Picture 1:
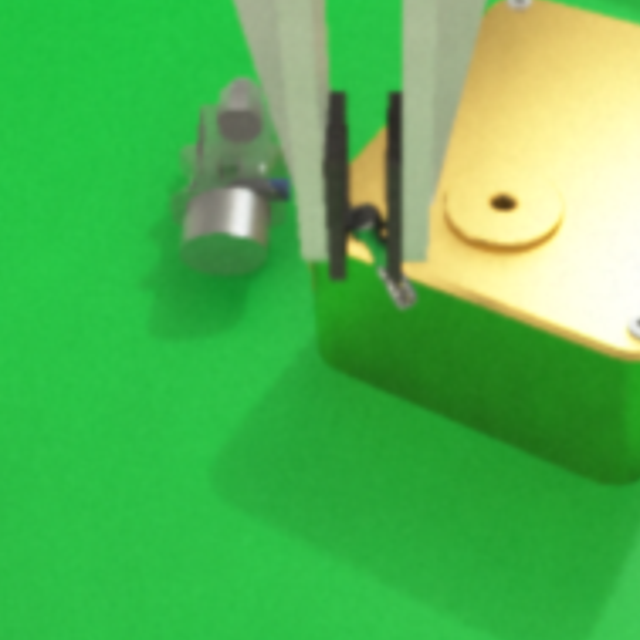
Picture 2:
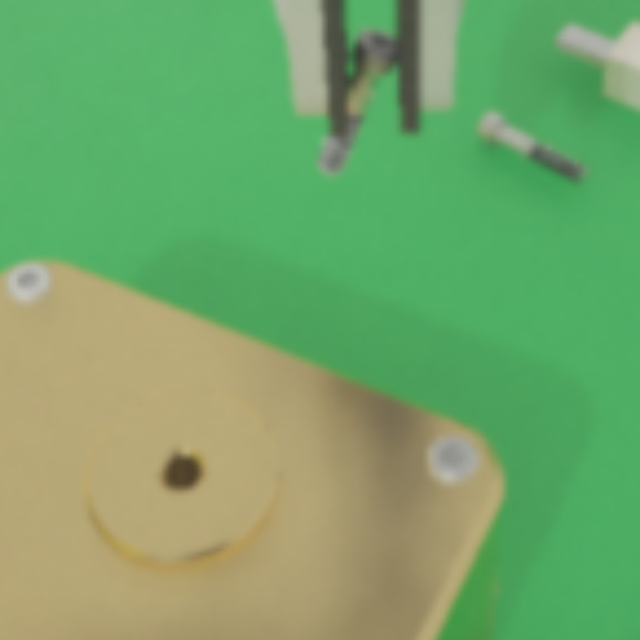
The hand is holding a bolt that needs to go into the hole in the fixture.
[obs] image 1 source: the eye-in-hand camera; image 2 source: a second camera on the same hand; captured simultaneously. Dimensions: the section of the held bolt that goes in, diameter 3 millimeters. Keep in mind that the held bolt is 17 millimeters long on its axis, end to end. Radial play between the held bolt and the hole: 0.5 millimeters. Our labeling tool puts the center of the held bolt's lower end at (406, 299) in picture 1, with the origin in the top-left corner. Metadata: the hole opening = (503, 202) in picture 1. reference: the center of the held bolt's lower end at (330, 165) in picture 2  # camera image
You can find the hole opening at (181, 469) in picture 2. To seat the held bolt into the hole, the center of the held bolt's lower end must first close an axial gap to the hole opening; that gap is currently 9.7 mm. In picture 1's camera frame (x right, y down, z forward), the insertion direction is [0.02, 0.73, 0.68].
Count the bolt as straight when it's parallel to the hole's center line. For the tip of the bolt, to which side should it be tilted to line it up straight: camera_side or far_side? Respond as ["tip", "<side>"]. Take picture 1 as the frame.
["tip", "camera_side"]
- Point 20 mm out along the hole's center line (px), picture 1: (511, 99)
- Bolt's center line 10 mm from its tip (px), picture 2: (357, 96)
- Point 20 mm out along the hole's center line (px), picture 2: (156, 343)

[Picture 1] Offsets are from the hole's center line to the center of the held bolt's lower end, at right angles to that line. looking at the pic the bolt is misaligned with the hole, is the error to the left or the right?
to the left

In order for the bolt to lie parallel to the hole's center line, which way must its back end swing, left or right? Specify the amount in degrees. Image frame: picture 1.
Right, 19°

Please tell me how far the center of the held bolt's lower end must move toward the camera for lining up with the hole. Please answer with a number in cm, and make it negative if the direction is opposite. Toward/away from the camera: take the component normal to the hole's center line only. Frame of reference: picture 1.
-3.08

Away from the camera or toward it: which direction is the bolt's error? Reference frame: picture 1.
Toward the camera.
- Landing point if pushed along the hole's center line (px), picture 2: (334, 225)
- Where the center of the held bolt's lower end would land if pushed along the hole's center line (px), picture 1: (406, 347)
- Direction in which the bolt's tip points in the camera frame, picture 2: [-0.30, 0.75, 0.59]

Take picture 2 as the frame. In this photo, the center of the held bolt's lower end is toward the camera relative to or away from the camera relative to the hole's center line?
Away
